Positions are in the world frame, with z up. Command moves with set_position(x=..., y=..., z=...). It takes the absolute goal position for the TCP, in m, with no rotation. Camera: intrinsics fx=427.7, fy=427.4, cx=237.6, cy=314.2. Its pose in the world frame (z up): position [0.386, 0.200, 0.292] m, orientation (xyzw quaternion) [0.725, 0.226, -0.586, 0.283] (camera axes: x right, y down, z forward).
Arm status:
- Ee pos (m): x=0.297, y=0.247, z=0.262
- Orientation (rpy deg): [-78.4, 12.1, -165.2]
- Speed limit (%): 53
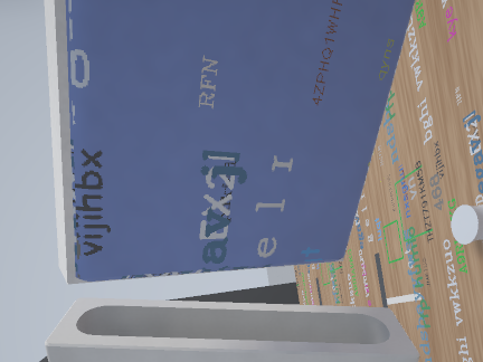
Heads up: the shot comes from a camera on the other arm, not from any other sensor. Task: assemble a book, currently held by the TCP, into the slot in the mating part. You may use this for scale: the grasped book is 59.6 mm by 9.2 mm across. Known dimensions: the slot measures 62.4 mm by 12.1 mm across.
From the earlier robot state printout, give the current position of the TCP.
x=0.297, y=0.247, z=0.262
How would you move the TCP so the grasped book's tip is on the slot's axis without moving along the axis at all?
set_position(x=0.301, y=0.248, z=0.261)
